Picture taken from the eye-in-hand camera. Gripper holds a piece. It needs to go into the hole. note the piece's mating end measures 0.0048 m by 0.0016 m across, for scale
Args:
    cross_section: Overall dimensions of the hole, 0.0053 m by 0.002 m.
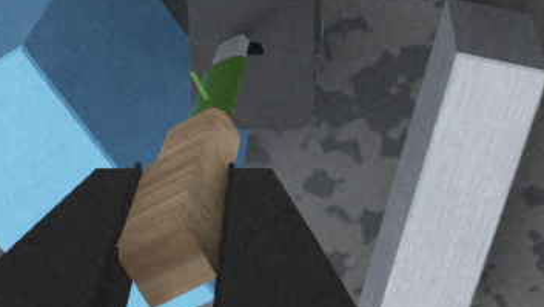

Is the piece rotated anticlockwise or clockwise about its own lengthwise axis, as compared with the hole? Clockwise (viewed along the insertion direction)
anticlockwise

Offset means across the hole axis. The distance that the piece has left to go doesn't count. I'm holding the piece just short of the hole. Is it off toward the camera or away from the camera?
It's off toward the camera.

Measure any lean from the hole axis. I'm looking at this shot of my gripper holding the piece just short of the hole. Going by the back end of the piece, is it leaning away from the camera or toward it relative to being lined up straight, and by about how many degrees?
Toward the camera, 9°

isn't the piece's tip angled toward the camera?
no

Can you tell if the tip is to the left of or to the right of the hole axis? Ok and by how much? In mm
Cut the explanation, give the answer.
2.1 mm left

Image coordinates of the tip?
[233, 42]

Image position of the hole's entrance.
[246, 48]

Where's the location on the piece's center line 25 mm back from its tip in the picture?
[215, 98]

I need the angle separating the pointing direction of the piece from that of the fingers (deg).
4

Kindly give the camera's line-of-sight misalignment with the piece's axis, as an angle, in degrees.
17

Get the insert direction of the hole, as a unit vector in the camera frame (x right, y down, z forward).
[0.06, -0.41, 0.91]

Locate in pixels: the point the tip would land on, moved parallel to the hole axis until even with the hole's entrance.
[234, 37]

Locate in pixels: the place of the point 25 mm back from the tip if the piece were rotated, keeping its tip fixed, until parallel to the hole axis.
[213, 125]
